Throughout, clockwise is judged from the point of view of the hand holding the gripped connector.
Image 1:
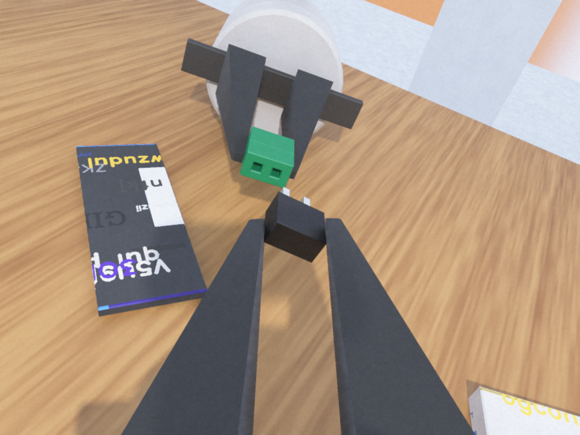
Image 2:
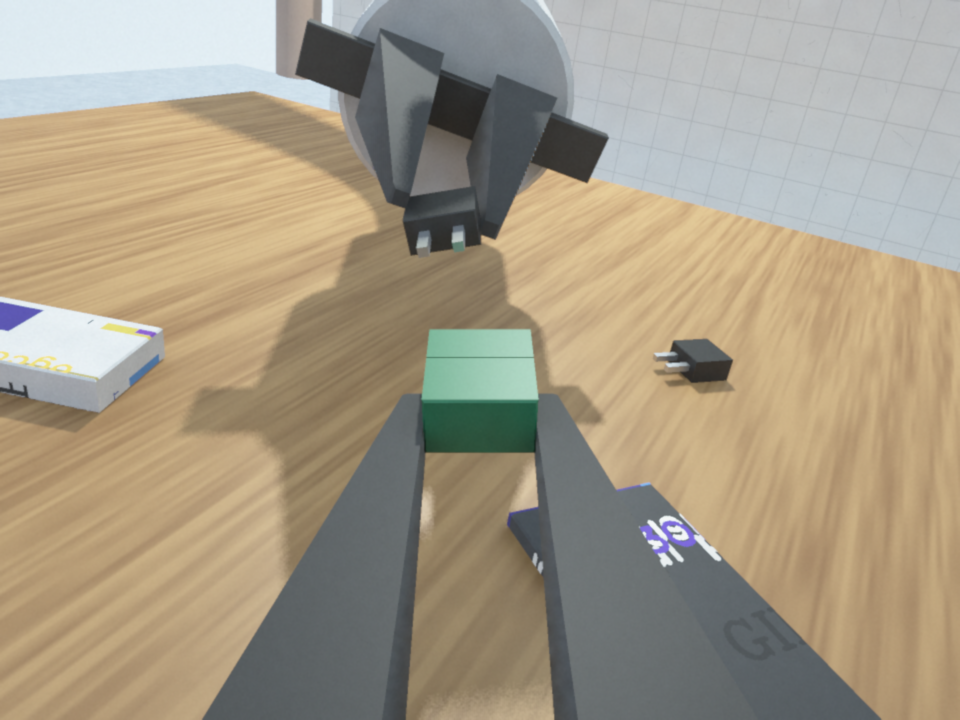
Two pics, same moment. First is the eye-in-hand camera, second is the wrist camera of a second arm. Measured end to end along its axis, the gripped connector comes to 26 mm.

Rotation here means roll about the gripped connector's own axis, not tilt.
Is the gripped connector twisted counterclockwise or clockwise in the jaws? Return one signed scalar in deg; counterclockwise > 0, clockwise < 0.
-29.9

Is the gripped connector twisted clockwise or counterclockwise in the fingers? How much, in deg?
clockwise, 29.9 degrees

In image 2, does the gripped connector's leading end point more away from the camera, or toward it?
toward
